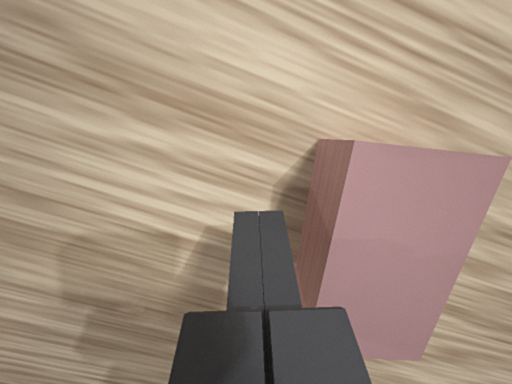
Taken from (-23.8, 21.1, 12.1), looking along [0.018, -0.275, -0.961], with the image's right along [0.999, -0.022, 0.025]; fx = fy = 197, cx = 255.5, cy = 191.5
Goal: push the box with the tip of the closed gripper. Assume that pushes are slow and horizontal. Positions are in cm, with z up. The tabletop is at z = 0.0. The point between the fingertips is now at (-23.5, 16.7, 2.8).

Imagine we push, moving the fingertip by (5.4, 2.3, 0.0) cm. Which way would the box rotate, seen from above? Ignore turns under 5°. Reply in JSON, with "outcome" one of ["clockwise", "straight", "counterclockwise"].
{"outcome": "clockwise"}

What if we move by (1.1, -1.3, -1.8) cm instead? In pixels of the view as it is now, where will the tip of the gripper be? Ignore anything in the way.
(275, 232)

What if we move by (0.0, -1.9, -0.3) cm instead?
(259, 254)

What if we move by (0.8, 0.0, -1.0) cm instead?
(272, 216)

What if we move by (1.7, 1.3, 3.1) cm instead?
(310, 230)

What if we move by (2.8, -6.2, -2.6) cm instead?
(297, 286)

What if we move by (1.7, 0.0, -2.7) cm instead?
(283, 206)

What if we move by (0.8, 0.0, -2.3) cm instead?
(269, 208)
